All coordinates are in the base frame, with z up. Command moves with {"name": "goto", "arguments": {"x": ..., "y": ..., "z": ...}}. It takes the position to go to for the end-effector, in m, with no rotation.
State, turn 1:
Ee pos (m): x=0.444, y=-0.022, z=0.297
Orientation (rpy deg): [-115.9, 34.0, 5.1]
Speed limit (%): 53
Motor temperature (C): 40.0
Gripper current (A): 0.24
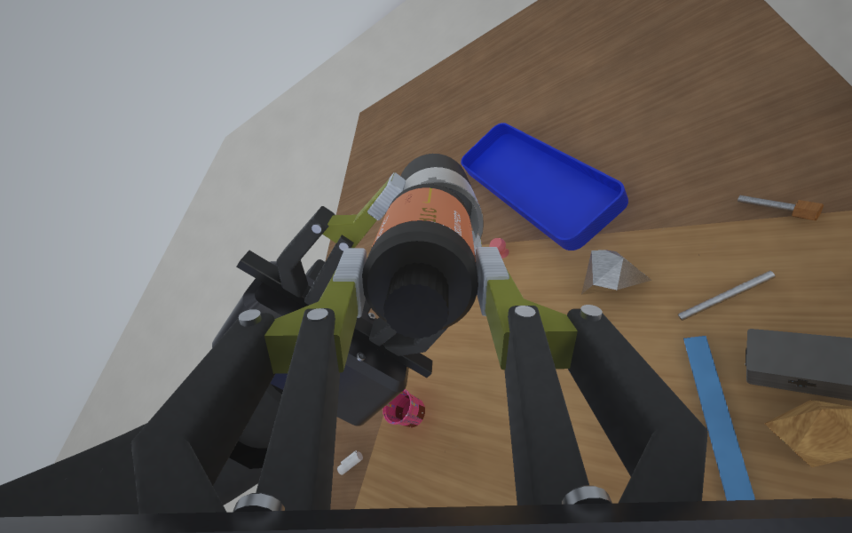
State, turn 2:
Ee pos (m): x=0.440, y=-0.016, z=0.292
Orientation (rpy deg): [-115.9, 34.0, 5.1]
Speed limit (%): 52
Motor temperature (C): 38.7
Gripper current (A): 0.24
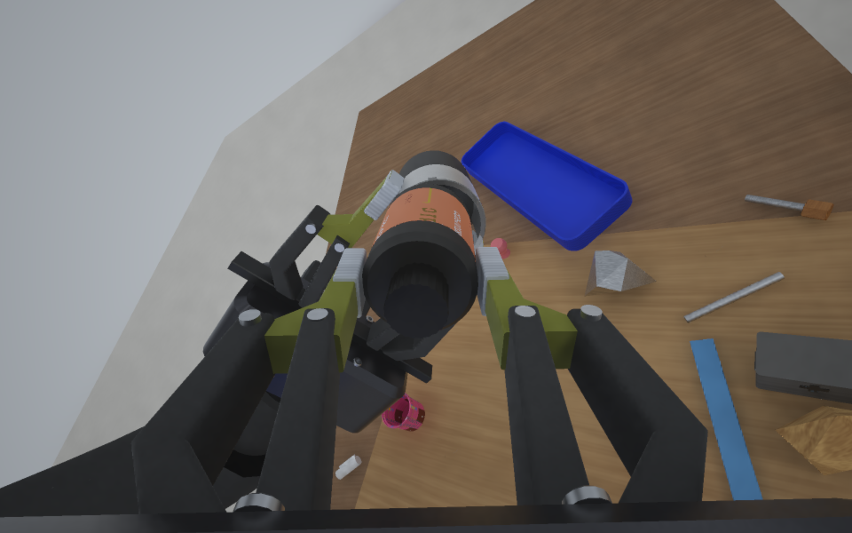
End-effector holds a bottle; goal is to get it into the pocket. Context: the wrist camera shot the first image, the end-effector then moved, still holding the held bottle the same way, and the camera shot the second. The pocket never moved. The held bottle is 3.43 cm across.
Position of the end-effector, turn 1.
x=0.444, y=-0.022, z=0.297
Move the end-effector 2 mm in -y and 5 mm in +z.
{"name": "goto", "arguments": {"x": 0.440, "y": -0.018, "z": 0.297}}
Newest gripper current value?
0.24 A
